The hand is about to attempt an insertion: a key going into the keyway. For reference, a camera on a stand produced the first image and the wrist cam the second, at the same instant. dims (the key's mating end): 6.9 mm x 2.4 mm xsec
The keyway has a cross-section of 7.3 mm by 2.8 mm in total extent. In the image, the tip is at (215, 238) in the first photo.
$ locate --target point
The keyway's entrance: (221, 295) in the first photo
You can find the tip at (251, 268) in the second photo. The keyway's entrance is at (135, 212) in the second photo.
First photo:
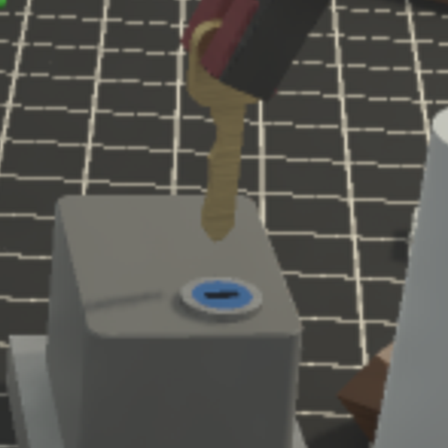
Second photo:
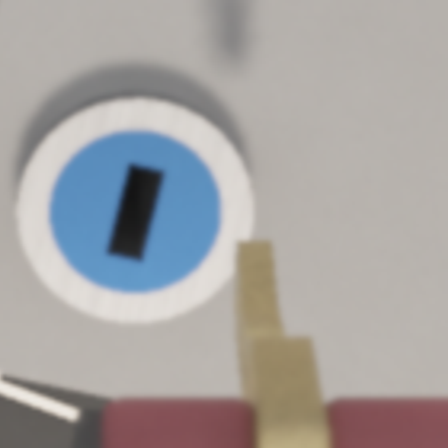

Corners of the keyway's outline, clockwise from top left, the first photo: (203, 292), (237, 291), (240, 298), (205, 298)
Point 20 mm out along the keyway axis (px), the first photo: (228, 207)
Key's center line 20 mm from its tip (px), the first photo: (223, 152)
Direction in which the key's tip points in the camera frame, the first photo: [-0.09, 0.96, 0.26]
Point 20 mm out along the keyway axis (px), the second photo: (142, 311)
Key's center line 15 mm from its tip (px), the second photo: (261, 349)
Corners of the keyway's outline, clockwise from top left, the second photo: (128, 162), (166, 170), (142, 262), (105, 254)
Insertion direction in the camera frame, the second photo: [-0.02, -0.35, 0.94]
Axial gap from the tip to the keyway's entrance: 9.1 mm
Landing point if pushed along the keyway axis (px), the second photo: (242, 225)
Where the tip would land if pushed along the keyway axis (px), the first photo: (212, 278)

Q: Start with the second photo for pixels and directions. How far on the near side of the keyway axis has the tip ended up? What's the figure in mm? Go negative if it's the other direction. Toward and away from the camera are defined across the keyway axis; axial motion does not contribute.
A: -2.1

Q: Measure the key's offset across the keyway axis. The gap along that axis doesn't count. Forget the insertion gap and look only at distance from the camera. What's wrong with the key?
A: Too far from the camera.

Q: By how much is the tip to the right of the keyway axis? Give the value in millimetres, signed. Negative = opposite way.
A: 7.7

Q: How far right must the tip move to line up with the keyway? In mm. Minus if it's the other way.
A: -7.7

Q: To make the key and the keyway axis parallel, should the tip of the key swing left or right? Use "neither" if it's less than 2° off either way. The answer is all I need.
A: neither

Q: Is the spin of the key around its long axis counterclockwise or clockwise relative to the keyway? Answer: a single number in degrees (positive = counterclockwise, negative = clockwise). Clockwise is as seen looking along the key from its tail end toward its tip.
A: 14

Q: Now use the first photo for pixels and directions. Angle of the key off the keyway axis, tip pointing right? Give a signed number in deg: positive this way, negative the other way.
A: -1

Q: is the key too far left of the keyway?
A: yes

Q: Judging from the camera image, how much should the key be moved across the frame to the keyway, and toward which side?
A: 2.3 mm toward the right
